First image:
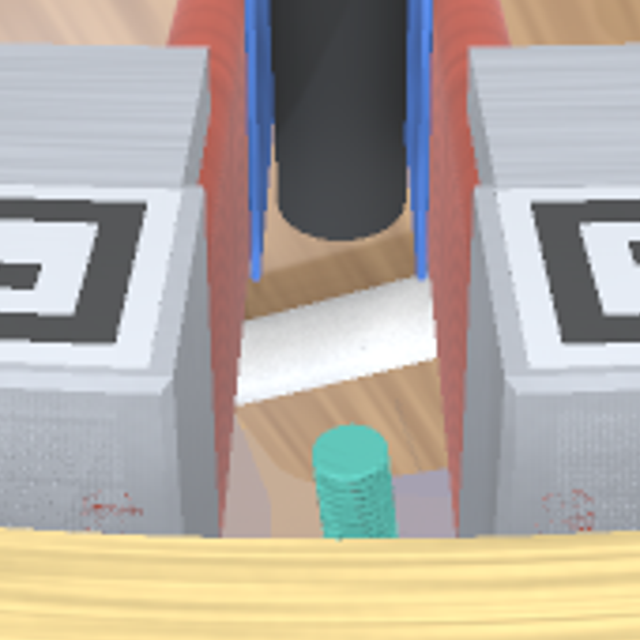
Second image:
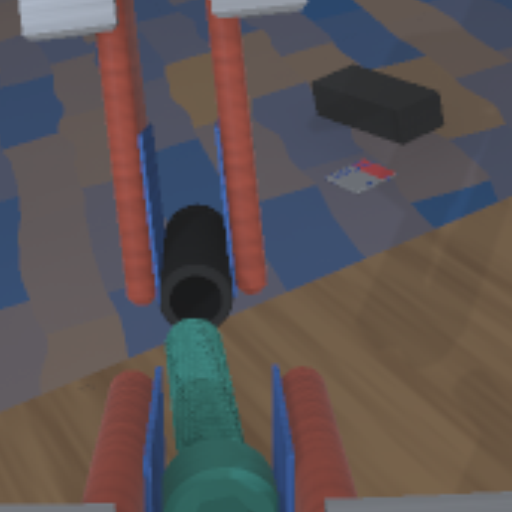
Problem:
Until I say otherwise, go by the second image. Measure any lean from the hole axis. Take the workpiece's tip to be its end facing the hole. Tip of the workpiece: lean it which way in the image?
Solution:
Right

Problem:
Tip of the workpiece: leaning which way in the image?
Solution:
Left

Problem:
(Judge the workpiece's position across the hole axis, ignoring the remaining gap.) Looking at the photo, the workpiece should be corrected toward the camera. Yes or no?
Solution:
No

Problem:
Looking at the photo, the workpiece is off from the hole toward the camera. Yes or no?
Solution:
Yes
